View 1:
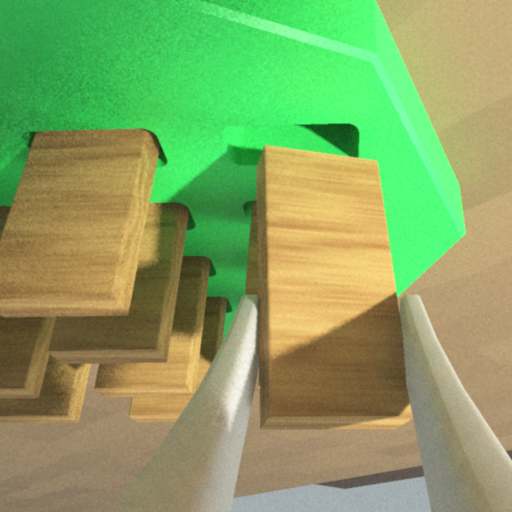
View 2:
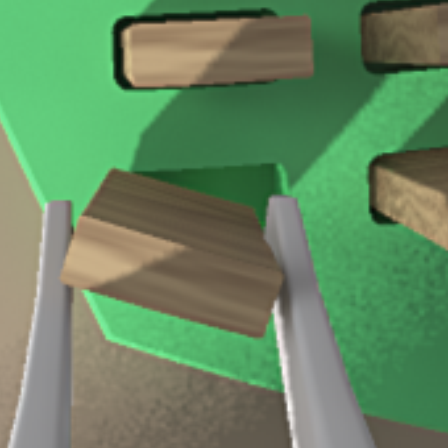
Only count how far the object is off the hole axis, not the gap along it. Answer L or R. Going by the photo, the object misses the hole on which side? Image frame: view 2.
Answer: L
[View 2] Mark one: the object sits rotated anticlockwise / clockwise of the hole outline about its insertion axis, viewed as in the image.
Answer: clockwise
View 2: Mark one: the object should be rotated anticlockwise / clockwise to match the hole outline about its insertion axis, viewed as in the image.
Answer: anticlockwise
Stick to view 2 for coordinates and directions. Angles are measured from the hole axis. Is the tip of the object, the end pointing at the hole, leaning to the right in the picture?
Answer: Yes
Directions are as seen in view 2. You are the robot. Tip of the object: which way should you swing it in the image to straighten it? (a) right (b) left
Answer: b
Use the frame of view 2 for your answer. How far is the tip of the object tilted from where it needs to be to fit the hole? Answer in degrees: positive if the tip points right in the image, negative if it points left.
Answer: +4°
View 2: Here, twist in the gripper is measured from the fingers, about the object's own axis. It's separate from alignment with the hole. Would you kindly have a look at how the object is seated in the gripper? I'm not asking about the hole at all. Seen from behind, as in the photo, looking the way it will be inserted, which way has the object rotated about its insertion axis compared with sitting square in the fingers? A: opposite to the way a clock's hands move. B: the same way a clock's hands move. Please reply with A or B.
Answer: B
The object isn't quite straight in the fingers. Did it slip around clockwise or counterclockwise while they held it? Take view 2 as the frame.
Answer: It slipped around clockwise, 17 degrees.
